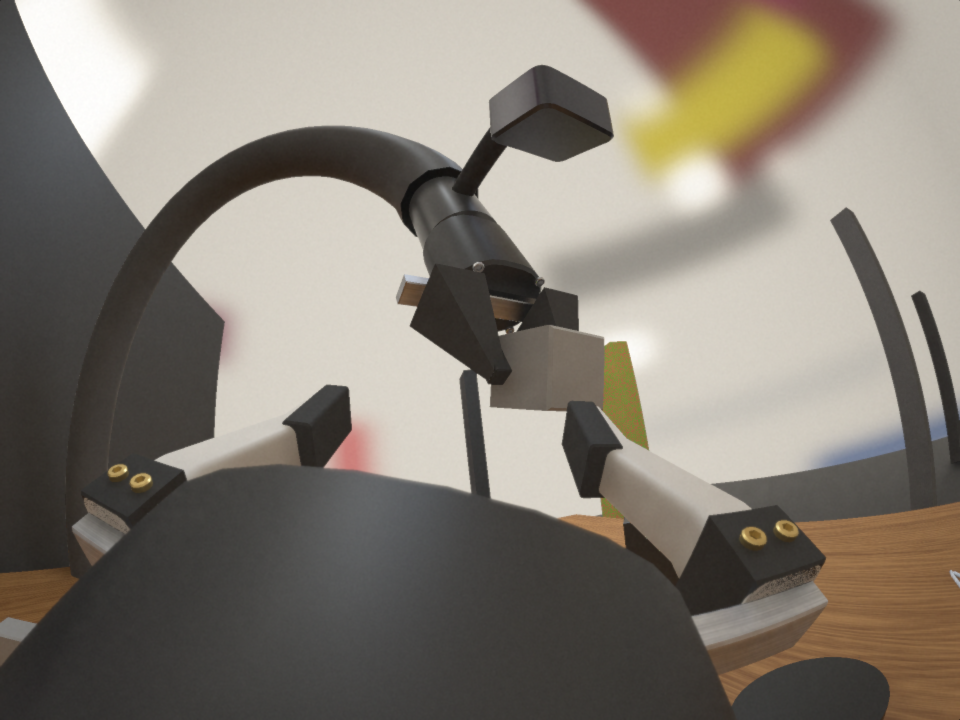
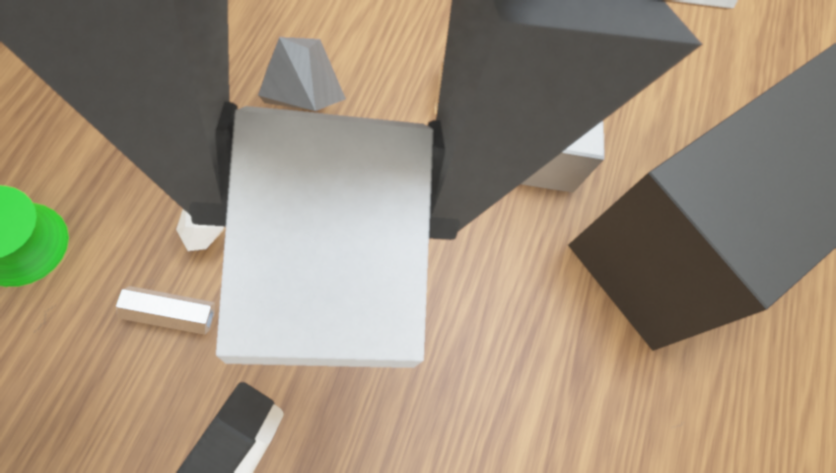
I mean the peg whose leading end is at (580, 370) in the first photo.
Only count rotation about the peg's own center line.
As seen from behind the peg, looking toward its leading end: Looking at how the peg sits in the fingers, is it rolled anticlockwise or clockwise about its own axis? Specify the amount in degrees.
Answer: 2 degrees anticlockwise
